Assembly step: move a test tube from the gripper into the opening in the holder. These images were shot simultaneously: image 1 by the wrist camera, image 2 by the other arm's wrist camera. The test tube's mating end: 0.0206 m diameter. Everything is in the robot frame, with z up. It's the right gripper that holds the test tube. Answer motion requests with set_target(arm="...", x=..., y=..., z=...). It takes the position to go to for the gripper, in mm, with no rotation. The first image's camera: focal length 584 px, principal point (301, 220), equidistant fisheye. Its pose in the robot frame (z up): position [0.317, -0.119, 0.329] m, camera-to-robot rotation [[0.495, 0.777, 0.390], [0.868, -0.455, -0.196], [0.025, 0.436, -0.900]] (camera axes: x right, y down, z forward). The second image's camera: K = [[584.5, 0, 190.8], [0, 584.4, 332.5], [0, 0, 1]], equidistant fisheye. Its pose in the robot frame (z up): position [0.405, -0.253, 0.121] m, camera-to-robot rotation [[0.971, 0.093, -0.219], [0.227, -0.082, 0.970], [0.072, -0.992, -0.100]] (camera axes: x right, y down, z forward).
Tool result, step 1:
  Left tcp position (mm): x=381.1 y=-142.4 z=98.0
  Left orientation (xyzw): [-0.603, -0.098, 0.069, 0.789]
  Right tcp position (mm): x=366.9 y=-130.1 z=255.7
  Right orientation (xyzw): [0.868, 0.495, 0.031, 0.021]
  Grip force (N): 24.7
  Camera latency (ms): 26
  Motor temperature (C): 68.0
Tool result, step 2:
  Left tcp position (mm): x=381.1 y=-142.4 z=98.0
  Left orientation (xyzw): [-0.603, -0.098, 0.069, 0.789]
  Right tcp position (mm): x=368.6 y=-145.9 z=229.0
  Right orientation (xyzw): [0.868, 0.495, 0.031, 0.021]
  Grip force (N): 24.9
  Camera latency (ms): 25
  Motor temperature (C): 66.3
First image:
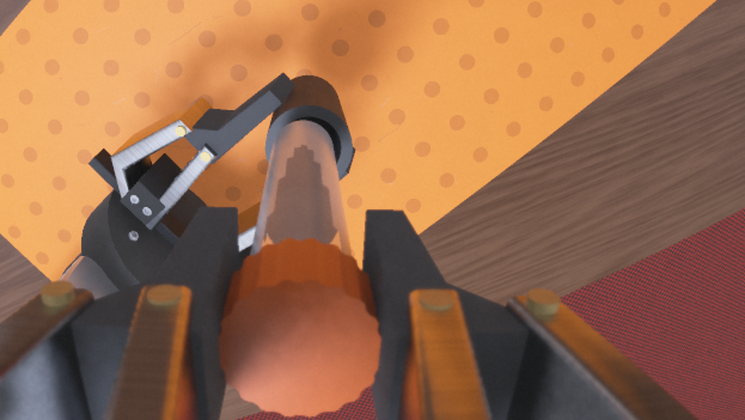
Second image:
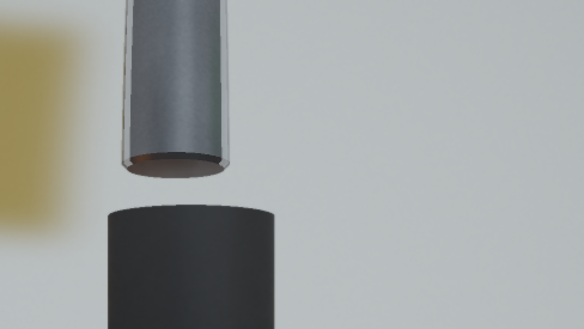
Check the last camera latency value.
25 ms
